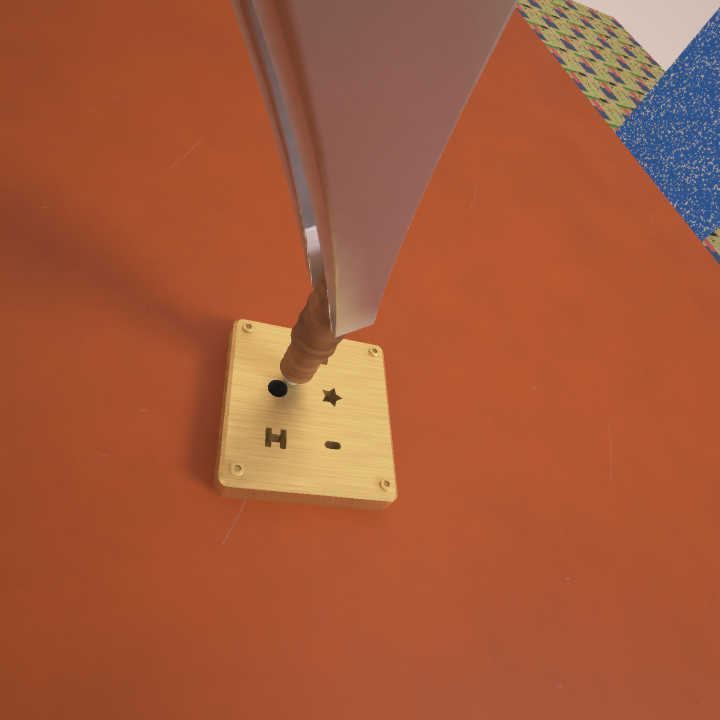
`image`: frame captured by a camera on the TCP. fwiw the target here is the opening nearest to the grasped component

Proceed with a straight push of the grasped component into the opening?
No. Shift the grasped component 2.9 mm left and 6.3 mm towards the camera. Then push it straight in.
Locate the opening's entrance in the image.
(277, 388)
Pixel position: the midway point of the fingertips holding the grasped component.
(340, 302)
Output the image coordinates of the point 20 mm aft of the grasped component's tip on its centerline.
(308, 349)
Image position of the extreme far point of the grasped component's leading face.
(295, 371)
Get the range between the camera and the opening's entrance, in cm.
20.4 cm
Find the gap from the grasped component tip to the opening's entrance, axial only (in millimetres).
1.5
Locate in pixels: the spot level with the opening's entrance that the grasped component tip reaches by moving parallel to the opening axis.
(290, 379)
